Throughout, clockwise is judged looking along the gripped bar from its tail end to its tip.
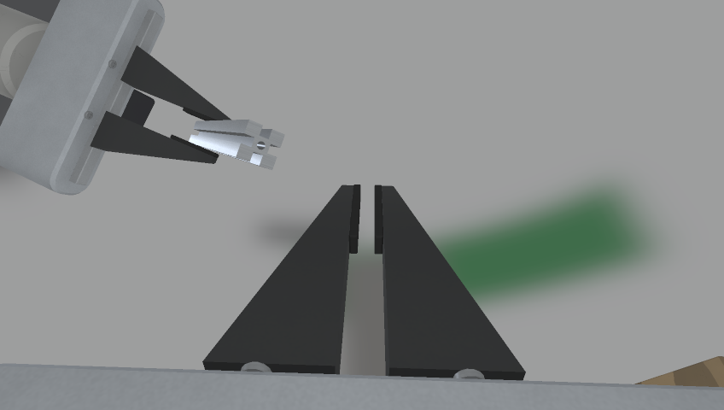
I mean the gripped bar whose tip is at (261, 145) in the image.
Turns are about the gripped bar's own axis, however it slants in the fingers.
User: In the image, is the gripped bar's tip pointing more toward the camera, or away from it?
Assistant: Toward
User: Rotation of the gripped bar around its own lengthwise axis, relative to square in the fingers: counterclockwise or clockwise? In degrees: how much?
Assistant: Clockwise, 4°
